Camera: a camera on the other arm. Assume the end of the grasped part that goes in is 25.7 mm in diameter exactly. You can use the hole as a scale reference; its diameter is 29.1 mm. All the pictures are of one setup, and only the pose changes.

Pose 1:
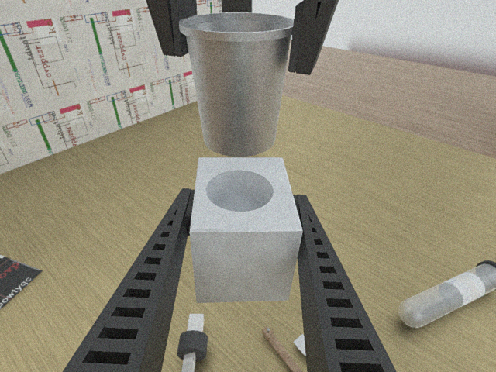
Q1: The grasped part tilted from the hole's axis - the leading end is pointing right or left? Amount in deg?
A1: 2° right

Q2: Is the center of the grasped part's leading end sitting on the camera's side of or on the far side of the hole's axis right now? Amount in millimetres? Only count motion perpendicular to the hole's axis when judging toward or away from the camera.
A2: 5.6 mm to the camera's side

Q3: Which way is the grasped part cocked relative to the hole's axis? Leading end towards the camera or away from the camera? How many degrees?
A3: 1° towards

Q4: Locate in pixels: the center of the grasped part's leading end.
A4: (239, 138)

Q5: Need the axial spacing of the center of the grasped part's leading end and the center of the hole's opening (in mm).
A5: 27.6

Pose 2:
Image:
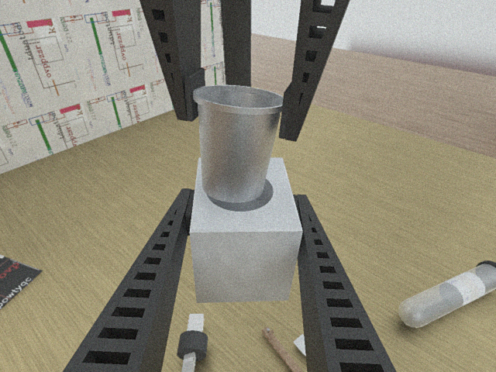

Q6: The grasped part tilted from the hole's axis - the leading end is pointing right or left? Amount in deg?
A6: 3° left

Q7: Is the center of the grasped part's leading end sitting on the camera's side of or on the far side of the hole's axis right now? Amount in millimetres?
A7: 1.1 mm to the camera's side

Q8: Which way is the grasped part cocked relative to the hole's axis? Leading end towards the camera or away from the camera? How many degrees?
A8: 8° towards

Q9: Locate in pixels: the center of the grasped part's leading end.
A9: (232, 186)

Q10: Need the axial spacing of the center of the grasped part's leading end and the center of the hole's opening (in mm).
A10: 2.1

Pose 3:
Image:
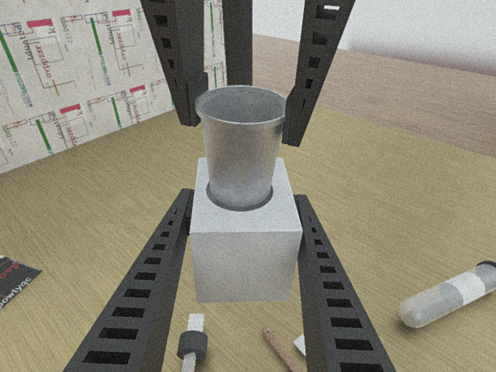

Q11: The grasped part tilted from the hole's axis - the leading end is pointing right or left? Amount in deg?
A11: 0°

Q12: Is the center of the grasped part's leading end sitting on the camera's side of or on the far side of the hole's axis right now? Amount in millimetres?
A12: 0.6 mm to the far side

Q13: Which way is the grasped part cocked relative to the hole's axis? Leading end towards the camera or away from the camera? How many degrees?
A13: 1° away

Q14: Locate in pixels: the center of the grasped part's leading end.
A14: (240, 187)

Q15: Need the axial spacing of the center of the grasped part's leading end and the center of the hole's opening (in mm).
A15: 0.7

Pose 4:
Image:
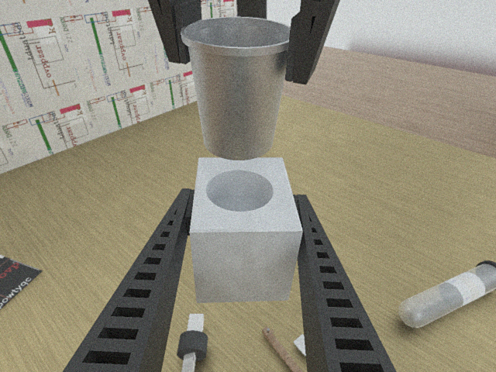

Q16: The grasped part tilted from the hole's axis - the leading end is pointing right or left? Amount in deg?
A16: 1° right

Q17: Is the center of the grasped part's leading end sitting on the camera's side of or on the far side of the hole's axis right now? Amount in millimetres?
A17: 2.7 mm to the camera's side

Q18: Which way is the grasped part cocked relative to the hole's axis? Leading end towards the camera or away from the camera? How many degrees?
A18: 3° away

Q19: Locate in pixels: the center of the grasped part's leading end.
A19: (238, 140)

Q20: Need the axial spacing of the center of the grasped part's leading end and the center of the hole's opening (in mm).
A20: 25.1

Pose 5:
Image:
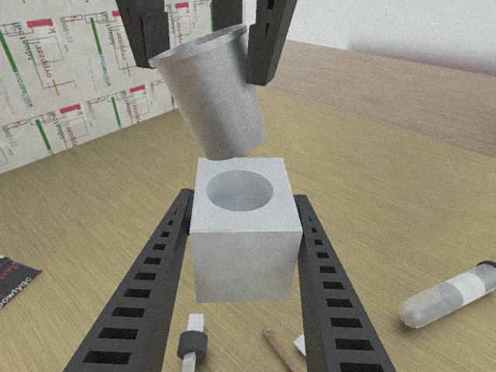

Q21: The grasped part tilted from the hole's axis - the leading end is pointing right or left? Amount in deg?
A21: 20° right

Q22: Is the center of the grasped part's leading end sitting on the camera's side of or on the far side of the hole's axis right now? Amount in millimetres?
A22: 0.8 mm to the far side

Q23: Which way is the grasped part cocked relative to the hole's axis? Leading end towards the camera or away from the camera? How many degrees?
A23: 6° towards

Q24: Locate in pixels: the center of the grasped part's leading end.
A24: (234, 143)

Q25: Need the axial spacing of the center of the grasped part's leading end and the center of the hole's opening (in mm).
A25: 21.8

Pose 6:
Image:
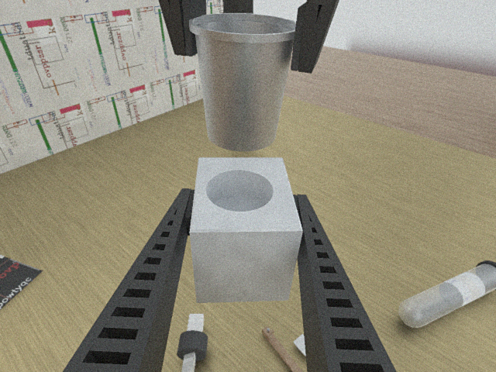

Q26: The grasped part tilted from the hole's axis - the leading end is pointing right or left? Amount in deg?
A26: 0°

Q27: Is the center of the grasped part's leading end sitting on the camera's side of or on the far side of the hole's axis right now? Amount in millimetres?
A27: 0.0 mm

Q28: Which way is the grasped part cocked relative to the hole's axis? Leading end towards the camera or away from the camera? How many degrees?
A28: 0°

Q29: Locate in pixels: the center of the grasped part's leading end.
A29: (241, 134)

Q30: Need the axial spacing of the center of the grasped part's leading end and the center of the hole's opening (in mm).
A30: 26.4

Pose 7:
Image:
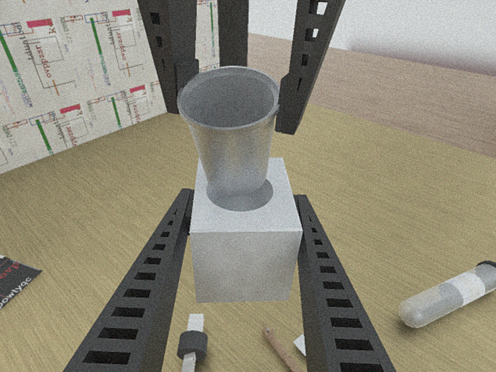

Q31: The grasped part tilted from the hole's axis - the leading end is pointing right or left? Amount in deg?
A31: 4° right

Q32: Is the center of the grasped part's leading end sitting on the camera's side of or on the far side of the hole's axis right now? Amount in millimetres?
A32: 2.0 mm to the far side

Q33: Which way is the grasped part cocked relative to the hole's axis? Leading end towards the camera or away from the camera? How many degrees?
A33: 14° away

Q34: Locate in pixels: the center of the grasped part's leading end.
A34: (236, 171)

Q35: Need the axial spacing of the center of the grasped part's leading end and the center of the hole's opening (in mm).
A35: 7.7

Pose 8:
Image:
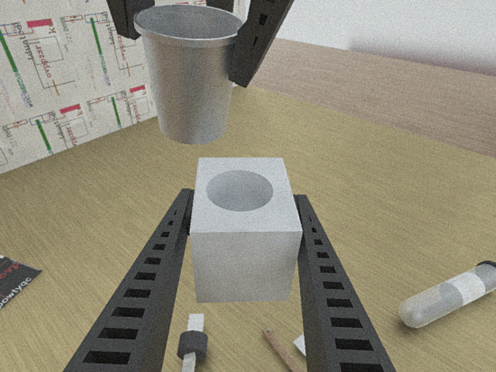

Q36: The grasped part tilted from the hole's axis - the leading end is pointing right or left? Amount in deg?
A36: 3° left

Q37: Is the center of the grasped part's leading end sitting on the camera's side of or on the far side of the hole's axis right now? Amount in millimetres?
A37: 7.7 mm to the far side

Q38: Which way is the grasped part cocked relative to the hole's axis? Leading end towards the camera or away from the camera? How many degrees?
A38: 7° away

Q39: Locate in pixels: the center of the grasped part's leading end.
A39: (193, 125)

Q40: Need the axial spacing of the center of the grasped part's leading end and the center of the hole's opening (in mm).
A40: 26.4
